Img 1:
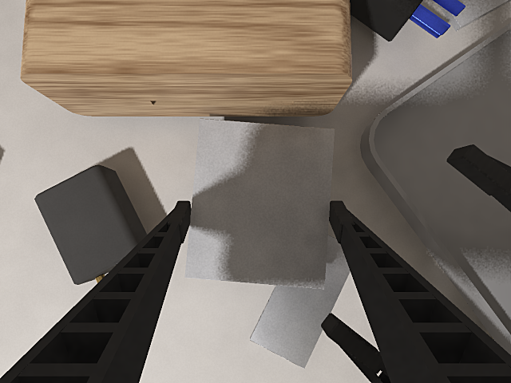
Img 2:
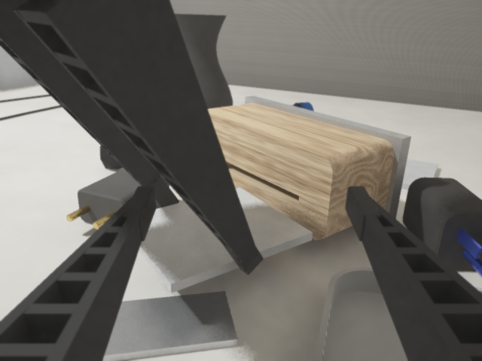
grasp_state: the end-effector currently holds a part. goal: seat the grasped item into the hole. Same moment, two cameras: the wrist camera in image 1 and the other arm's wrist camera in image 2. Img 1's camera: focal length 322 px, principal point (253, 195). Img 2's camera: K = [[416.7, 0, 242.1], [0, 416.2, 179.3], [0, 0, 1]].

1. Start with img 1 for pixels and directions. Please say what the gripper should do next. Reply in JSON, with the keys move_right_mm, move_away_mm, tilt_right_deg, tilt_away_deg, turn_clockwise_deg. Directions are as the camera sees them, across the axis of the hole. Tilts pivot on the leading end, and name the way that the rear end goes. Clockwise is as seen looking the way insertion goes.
{"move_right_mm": -20.4, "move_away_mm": -8.4, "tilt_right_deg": 5, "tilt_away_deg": -2, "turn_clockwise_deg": 0}
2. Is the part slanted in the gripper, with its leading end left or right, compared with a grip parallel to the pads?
Right
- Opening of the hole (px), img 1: (222, 103)
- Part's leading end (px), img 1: (267, 124)
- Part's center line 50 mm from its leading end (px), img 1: (258, 230)
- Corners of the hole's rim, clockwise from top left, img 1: (150, 100), (294, 100), (293, 105), (153, 105)
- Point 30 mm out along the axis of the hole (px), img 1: (222, 168)
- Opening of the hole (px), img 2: (259, 181)
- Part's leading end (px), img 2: (272, 210)
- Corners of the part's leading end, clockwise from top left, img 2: (240, 187), (312, 232), (312, 240), (240, 193)
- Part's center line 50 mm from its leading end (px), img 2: (189, 236)
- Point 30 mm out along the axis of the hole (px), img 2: (216, 193)
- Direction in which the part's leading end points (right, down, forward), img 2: [0.83, -0.21, 0.51]
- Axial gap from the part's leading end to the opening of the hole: 7.2 mm
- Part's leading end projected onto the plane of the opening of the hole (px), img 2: (282, 207)
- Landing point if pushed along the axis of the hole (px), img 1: (266, 110)
